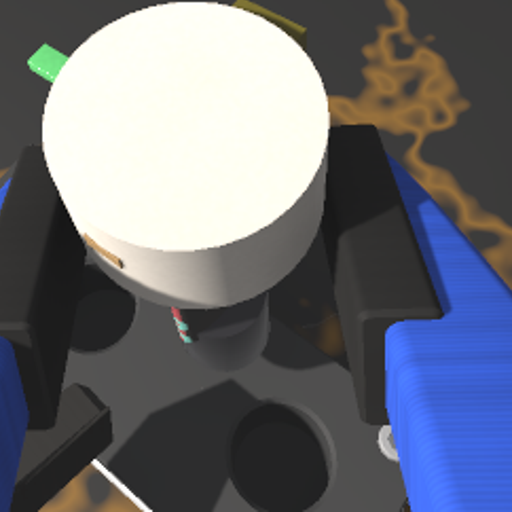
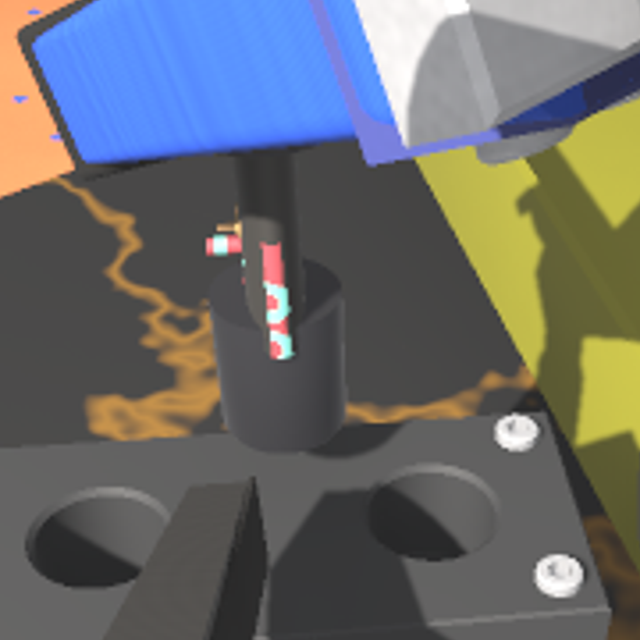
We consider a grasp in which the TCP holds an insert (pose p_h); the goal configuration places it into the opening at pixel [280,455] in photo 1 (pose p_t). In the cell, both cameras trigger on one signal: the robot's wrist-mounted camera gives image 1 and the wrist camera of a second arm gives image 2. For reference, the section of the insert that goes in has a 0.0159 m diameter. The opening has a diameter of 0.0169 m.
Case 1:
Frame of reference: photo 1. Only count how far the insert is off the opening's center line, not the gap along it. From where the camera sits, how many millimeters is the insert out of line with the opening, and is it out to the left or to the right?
7 mm, to the left
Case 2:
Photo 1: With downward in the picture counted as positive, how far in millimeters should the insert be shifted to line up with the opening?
+19 mm
